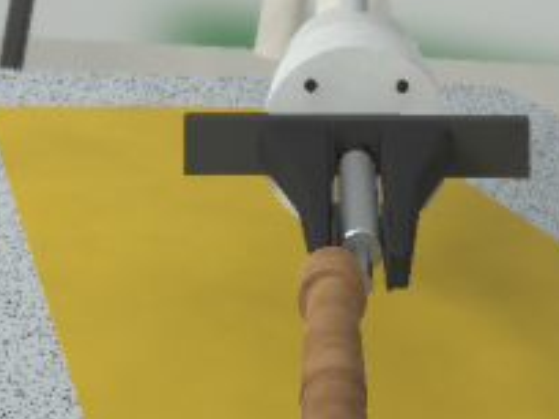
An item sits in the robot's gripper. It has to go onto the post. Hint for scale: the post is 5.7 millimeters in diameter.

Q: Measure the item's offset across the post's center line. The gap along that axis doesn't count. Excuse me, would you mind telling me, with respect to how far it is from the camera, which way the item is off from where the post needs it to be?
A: Too near the camera

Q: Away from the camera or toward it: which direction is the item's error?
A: Toward the camera.

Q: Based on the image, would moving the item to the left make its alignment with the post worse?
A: Yes

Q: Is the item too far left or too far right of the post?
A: left

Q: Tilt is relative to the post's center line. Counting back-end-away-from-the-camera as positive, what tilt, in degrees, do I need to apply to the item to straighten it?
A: -3.3 degrees

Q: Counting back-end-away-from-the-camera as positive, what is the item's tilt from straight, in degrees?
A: 3.3 degrees

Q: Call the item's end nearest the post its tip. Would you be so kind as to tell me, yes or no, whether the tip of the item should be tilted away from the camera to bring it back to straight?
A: Yes
